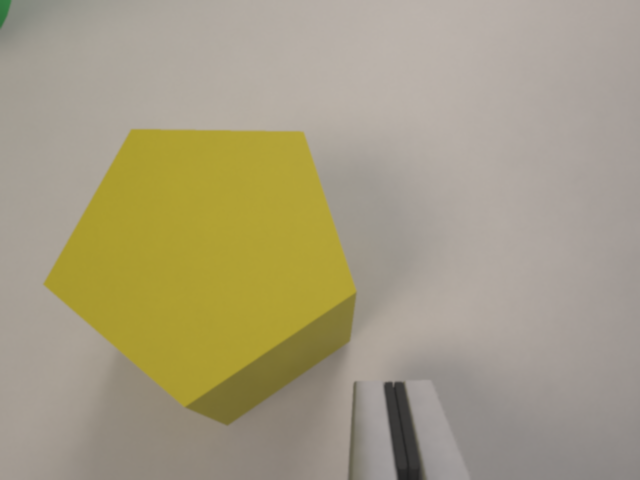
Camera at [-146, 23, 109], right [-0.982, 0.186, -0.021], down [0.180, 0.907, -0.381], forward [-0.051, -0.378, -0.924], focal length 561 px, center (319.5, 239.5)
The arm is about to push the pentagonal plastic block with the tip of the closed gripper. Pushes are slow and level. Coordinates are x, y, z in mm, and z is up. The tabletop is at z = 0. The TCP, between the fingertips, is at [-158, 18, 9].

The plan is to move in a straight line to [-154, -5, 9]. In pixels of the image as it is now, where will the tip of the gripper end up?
[342, 299]

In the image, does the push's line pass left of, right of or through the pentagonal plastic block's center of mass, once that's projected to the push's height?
Right of it

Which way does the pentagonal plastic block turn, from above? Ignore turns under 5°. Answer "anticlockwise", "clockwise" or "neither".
anticlockwise

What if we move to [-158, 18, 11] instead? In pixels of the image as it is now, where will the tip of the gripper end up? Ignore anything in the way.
[392, 425]
